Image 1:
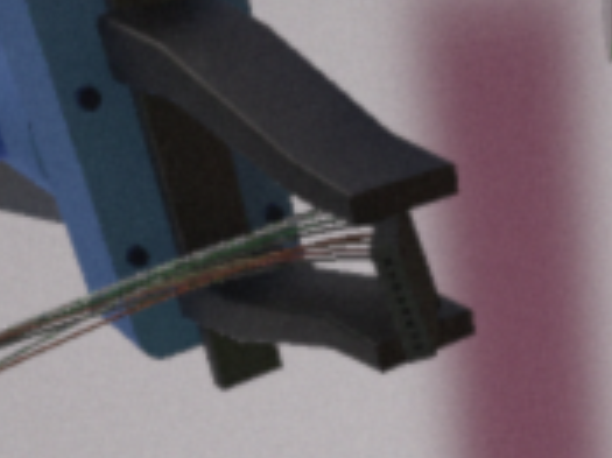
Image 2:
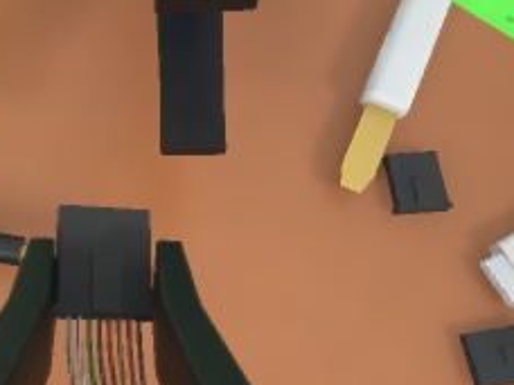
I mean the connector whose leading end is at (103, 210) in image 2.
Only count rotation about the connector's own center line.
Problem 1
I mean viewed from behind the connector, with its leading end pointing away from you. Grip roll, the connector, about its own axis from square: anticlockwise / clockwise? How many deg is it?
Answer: clockwise, 10 deg

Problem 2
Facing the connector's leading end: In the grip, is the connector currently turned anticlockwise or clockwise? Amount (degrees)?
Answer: anticlockwise, 10 deg

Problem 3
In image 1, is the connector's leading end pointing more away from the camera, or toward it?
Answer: toward

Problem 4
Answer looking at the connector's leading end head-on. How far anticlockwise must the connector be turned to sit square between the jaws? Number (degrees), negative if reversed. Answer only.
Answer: -10
